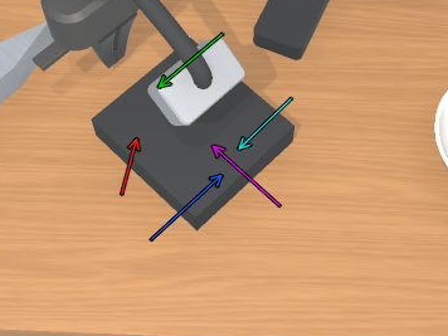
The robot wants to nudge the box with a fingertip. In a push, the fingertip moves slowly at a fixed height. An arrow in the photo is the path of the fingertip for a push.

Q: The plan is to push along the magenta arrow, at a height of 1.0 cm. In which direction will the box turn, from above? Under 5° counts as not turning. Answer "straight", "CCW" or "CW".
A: straight
